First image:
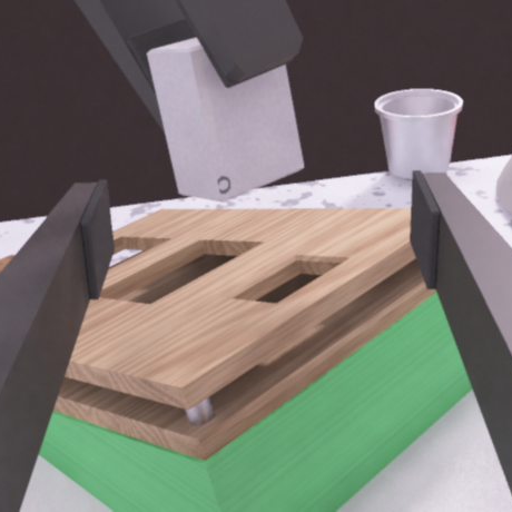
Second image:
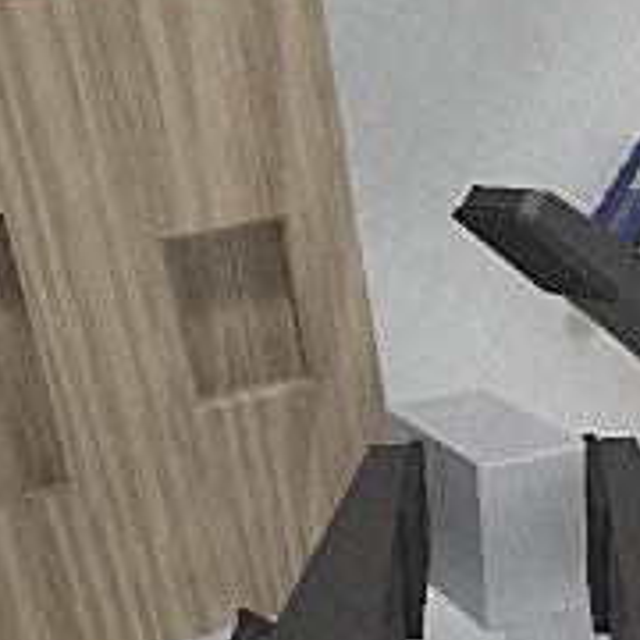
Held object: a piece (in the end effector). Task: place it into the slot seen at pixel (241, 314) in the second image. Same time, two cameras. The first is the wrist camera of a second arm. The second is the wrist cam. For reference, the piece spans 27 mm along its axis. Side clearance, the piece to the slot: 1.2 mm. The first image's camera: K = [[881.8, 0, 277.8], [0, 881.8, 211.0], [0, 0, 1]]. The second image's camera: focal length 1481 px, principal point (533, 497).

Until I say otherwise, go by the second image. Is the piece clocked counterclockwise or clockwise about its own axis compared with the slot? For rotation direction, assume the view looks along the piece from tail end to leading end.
Clockwise

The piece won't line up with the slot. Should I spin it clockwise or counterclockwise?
Spin it 5° counterclockwise.

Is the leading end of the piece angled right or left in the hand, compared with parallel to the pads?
Left

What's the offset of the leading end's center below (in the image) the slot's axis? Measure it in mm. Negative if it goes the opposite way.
16

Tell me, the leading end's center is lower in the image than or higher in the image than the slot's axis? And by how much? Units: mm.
16 mm lower

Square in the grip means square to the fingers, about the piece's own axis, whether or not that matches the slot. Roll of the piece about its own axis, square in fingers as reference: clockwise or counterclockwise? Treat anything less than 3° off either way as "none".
none

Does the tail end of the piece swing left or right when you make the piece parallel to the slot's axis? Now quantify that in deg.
5° left

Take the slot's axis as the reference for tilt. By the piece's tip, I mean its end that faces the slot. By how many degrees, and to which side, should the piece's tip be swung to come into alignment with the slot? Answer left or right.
5 degrees, right

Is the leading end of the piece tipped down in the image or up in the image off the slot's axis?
Down

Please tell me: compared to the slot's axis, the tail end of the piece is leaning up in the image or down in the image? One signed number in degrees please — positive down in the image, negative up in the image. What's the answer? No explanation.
-2
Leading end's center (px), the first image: (242, 182)
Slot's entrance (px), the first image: (286, 277)
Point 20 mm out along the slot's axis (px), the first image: (262, 192)
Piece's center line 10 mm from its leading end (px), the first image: (231, 131)
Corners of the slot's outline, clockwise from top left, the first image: (227, 295), (295, 256), (344, 259), (276, 301)
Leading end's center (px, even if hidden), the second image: (437, 472)
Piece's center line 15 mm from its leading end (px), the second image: (489, 506)
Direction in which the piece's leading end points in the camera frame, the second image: [-0.46, -0.29, 0.84]
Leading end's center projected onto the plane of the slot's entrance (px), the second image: (372, 410)
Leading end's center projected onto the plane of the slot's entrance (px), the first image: (281, 318)
